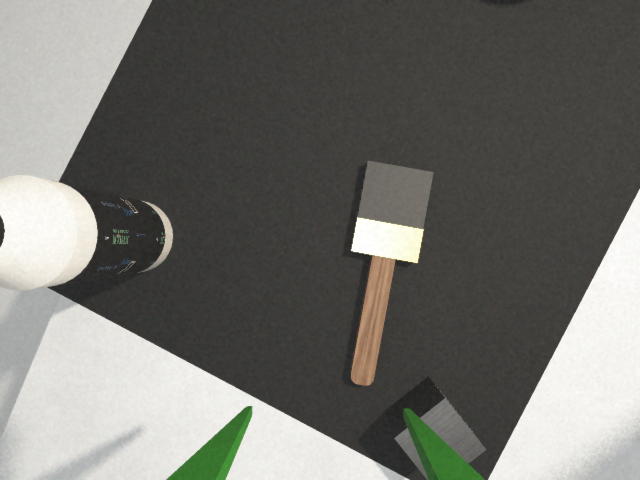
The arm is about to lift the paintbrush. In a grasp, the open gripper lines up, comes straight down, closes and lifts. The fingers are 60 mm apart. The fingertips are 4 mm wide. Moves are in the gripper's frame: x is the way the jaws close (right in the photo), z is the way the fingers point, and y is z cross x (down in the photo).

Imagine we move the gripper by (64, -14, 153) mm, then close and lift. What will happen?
A finger hits the paintbrush on the way in.

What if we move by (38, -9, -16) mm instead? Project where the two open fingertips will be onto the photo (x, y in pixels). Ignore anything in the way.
(350, 406) and (520, 409)

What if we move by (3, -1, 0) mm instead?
(260, 407) and (411, 409)
